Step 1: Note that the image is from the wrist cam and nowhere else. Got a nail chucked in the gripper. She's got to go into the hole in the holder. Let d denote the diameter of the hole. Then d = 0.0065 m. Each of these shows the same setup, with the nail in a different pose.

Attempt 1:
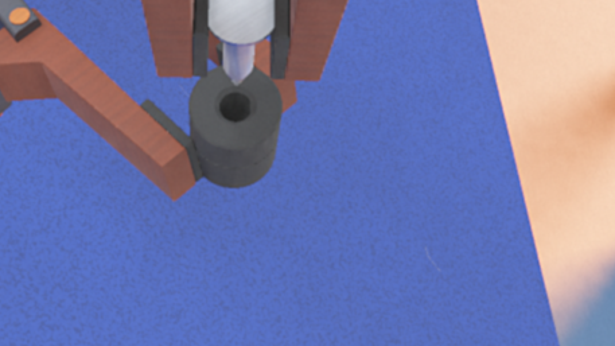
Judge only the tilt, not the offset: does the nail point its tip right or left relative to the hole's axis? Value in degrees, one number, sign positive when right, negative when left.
0
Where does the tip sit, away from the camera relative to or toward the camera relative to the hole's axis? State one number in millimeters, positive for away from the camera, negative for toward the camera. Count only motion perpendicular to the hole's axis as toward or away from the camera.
0.0
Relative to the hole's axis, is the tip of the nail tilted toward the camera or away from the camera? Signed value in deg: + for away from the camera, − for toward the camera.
0
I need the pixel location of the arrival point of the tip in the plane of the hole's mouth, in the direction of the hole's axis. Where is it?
[235, 105]
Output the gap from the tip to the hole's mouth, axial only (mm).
10.1 mm

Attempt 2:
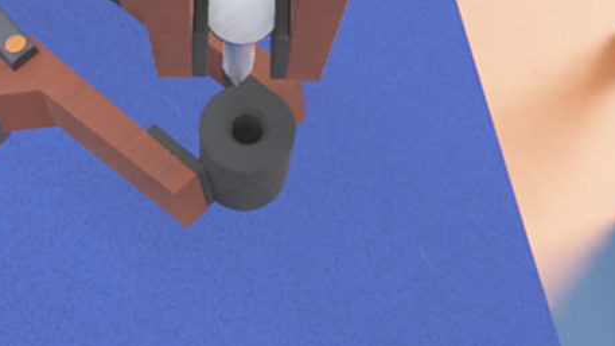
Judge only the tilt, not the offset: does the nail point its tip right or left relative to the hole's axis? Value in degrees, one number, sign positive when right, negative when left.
0
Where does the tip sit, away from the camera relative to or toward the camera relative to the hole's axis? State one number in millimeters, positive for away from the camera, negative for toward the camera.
6.1
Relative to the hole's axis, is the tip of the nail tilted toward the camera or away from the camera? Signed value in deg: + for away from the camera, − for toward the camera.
0
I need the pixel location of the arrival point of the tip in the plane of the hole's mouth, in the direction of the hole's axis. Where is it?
[235, 97]
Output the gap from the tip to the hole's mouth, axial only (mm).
6.2 mm

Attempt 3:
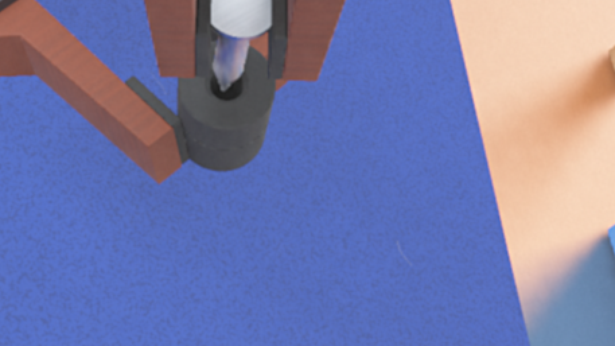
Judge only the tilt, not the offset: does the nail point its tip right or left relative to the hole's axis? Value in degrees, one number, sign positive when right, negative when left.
-2
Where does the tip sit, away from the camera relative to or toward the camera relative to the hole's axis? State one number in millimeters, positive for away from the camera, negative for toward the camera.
-1.4
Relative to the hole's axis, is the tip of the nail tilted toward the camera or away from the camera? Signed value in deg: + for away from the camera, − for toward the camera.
-5
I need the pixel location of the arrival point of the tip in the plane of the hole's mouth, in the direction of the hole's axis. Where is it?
[223, 89]
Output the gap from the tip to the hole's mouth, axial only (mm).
0.2 mm

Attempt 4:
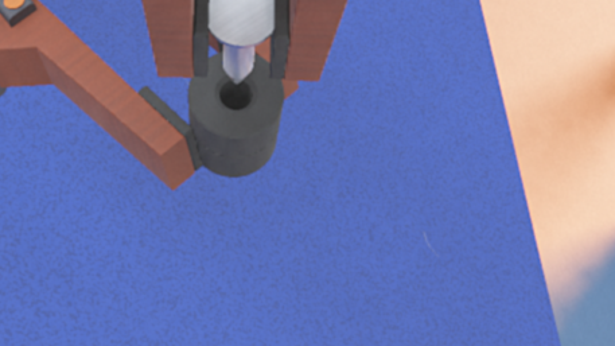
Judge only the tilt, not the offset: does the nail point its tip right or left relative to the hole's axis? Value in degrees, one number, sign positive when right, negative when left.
0
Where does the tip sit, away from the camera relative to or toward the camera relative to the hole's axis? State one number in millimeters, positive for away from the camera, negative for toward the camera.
0.3
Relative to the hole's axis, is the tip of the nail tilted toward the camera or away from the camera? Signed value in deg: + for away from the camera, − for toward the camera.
0
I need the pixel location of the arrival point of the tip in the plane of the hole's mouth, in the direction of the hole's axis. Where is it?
[236, 91]
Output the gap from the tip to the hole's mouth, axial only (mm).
4.6 mm

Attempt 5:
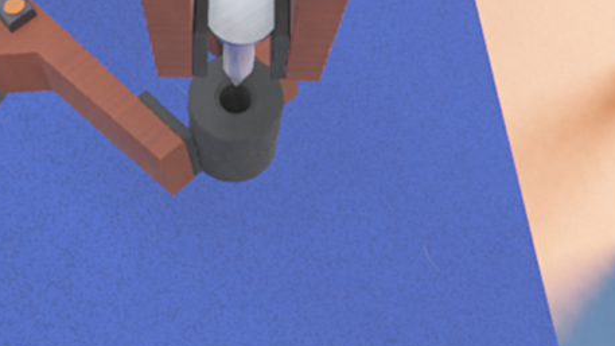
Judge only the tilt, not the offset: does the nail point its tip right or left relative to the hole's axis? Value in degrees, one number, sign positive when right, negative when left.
0
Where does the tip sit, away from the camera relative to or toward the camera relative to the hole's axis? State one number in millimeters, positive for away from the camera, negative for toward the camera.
0.5
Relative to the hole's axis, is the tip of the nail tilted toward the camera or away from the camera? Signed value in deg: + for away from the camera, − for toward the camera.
0
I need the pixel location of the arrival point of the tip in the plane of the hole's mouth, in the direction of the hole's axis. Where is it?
[235, 94]
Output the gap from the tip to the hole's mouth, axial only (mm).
5.0 mm

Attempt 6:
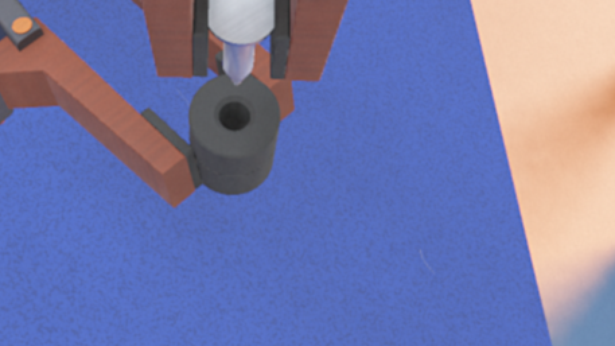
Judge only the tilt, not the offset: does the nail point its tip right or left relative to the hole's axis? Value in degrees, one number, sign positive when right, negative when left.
0
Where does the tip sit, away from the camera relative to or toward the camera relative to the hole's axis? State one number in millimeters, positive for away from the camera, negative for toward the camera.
0.0
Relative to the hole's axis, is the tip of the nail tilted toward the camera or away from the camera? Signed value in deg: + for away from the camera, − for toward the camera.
0
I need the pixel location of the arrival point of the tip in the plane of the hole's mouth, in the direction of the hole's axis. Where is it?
[234, 114]
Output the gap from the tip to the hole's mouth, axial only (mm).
14.7 mm

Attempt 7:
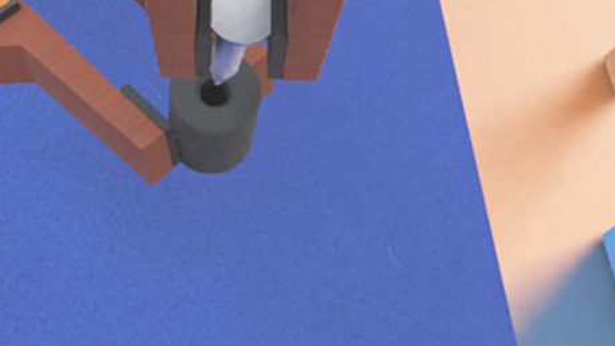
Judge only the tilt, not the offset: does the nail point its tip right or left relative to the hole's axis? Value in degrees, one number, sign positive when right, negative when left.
-5
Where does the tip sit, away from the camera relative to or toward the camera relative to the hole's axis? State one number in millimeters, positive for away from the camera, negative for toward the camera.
-3.8
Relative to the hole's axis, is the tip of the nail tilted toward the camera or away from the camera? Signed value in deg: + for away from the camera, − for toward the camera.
-1
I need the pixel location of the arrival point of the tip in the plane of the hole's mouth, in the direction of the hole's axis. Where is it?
[214, 107]
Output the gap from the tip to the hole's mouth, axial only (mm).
11.6 mm

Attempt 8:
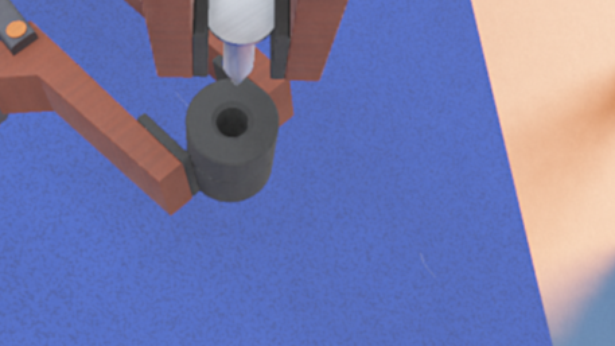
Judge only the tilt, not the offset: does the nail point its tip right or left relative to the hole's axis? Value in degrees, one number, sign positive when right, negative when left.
0
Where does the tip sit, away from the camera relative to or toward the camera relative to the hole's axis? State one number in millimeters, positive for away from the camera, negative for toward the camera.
2.8
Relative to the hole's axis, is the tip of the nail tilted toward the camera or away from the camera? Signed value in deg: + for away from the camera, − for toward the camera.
0
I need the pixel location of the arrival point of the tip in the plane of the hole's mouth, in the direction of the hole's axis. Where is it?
[235, 107]
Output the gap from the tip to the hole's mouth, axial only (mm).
11.4 mm
